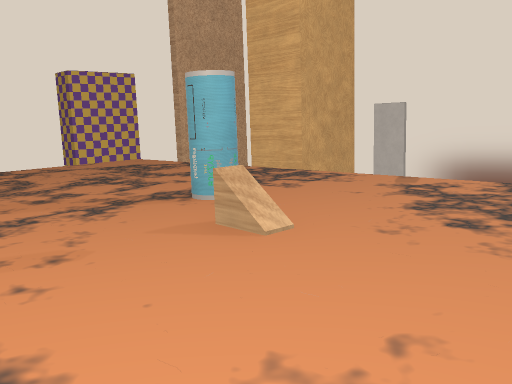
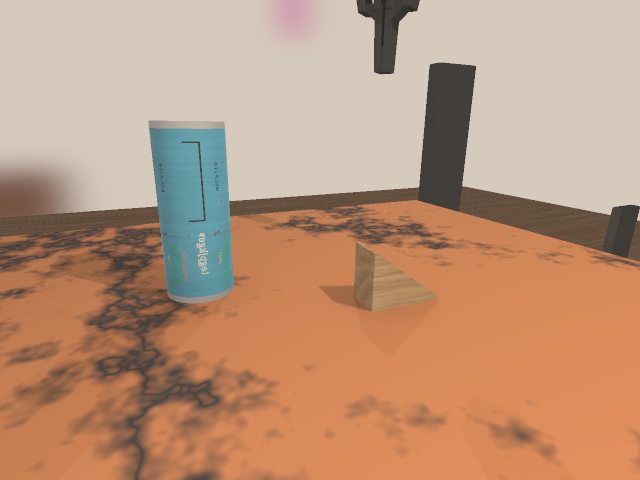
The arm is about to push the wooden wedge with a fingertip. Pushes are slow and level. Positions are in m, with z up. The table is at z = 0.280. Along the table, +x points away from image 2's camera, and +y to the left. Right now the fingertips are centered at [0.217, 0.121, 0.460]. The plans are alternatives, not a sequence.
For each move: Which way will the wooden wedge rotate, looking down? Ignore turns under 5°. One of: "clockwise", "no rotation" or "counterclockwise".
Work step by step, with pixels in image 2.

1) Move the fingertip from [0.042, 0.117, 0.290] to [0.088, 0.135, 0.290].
Center of mass: [386, 280]
Path: [417, 322] to [379, 292]
Looking along the push, its line passes 0.010 m left of the center of mass.
Pushing on the left turns it clockwise.
Answer: clockwise

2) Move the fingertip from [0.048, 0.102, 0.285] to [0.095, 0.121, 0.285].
Center of mass: [386, 280]
Path: [437, 324] to [396, 294]
Looking along the push, its line passes 0.006 m right of the center of mass.
Pushing on the right turns it counterclockwise.
Answer: counterclockwise

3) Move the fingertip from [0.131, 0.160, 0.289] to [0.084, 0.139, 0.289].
Center of mass: [386, 280]
Path: [343, 272] to [375, 296]
Looking along the push, its line passes 0.015 m right of the center of mass.
Pushing on the right turns it counterclockwise.
Answer: counterclockwise
